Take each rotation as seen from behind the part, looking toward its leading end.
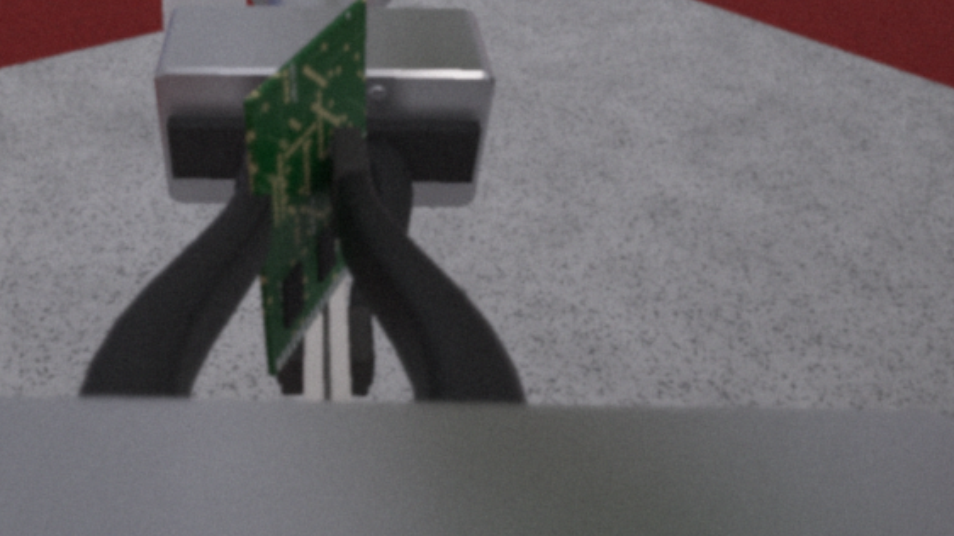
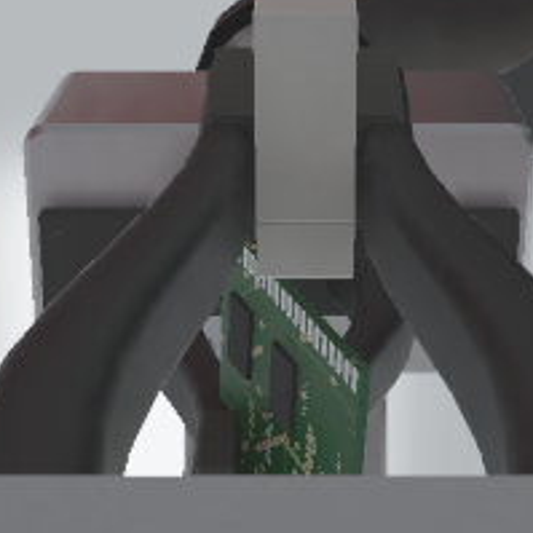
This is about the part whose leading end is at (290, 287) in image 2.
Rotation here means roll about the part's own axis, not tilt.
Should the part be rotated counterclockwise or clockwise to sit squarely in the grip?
counterclockwise

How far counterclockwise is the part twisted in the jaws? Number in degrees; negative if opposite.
-29
